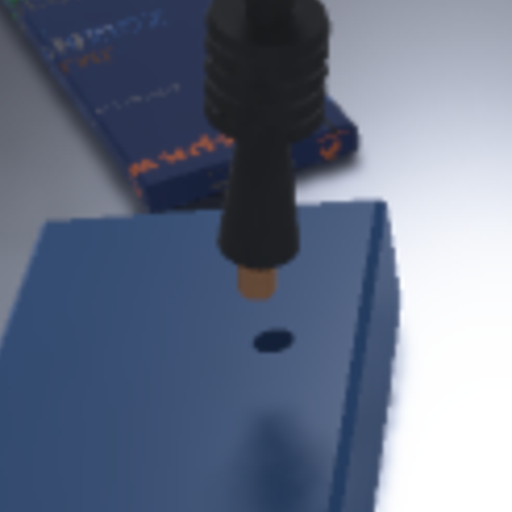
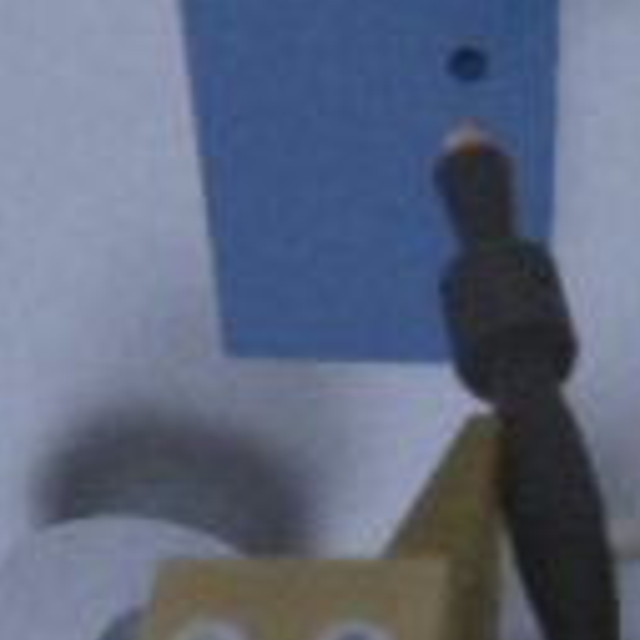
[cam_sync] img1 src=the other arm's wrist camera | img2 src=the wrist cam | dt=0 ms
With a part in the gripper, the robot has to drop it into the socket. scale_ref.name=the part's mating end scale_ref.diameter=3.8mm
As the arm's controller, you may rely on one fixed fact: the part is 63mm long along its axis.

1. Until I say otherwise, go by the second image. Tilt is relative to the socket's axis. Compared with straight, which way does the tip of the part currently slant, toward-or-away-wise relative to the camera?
Toward the camera

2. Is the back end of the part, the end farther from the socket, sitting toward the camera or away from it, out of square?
Away from it

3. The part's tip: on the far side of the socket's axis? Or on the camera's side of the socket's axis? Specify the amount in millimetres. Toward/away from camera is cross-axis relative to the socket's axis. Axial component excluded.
far side, 4 mm

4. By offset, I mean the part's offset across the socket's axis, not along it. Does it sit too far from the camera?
Yes.
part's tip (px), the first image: (256, 288)
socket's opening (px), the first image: (273, 341)
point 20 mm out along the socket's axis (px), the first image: (240, 171)
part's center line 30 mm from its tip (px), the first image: (267, 36)
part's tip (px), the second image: (464, 139)
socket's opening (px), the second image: (467, 65)
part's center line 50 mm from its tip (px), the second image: (556, 521)
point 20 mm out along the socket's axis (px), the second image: (454, 162)
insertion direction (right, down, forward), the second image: [0.00, -0.58, 0.82]
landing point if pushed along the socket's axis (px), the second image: (470, 98)
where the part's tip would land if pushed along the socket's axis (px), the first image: (271, 362)

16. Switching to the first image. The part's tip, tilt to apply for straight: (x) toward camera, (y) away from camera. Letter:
x

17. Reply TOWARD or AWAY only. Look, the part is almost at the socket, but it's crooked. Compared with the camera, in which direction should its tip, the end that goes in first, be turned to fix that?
TOWARD
